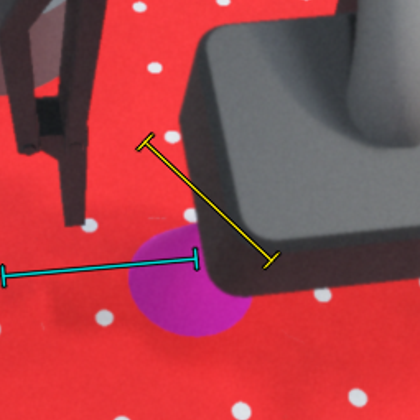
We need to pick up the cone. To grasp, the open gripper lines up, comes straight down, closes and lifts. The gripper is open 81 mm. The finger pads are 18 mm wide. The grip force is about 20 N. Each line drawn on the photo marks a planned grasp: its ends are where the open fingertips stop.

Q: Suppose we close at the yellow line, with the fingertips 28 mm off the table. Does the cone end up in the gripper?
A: No.
